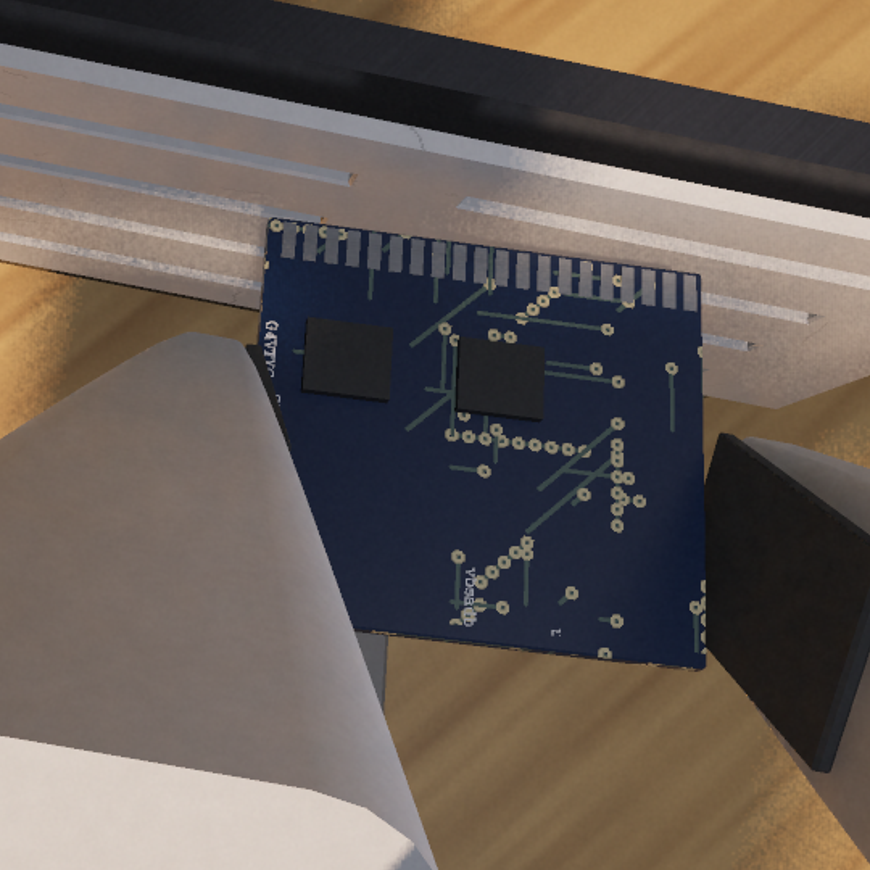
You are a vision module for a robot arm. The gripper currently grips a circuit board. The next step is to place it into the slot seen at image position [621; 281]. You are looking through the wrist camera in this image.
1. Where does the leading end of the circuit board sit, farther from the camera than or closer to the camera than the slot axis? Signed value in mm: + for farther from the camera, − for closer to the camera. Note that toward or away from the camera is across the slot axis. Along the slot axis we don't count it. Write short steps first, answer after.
Leading end at (484, 248), slot at (621, 281)
Gap along the axis ≈ 5.2 mm
Pushed straight in, it lands at (492, 196)
Its miss has a component of 72.1 px closer to the camera
Scale that way ≈ 3.22 px/mm
Offset = 72.1 / 3.22 = 22.4 mm
Answer: -22.4
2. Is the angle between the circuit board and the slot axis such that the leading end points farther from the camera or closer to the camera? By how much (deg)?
farther, 8°
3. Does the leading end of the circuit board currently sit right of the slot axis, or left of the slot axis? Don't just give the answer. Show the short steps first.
Leading end at (484, 248), slot at (621, 281)
Gap along the axis ≈ 5.2 mm
Pushed straight in, it lands at (492, 196)
Its miss has a component of 139.5 px left
Scale that way ≈ 10.29 px/mm
Offset = 139.5 / 10.29 = 13.6 mm
Answer: left
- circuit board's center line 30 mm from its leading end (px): (474, 558)
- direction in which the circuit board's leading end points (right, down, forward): [0.10, -0.94, 0.32]
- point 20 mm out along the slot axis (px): (598, 466)
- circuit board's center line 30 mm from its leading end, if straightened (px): (439, 564)
